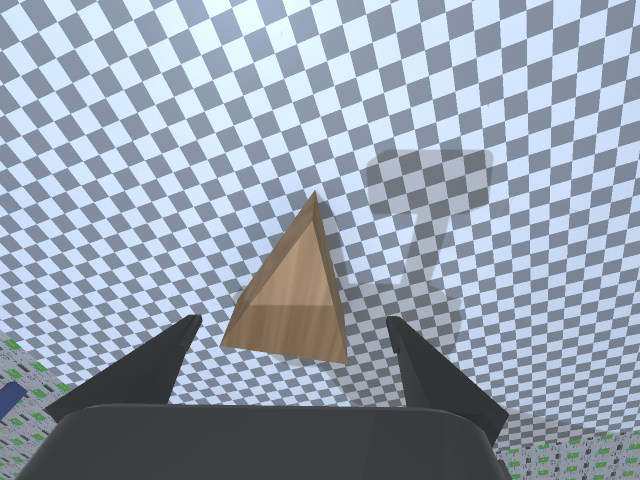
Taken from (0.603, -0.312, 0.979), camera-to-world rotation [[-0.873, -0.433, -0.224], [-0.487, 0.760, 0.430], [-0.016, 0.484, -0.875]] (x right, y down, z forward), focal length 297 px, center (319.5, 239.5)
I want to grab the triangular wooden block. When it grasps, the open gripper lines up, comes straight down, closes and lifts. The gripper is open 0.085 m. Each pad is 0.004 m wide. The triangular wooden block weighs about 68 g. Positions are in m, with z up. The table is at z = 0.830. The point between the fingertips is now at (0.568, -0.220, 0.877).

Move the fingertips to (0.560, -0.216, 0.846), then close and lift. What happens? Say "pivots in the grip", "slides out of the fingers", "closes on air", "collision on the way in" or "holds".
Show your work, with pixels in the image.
Open fingertips: (233, 287) and (383, 288)
Their height above the table: 0.016 m
Way in: clear.
The fingers overlap it by 0.023 m from their tips.
Width at the pads: 0.047 m
Once gripped, the pads press on it about 25° from head-on.
Weight: about 68 g
Center of mass: (295, 293), 0.003 m horizontally from the middle of where it's gripped
The pads can hold that.
Answer: holds

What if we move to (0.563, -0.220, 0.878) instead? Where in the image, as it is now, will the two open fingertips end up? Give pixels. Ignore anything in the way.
(210, 321) and (393, 323)

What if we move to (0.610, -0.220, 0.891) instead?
(84, 301) and (301, 303)

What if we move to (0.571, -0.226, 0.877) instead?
(197, 305) and (385, 307)

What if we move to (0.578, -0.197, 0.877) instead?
(167, 340) and (341, 342)

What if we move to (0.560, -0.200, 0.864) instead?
(213, 328) and (371, 330)

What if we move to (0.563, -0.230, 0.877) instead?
(218, 306) and (406, 307)

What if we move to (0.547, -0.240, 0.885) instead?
(256, 318) and (457, 320)
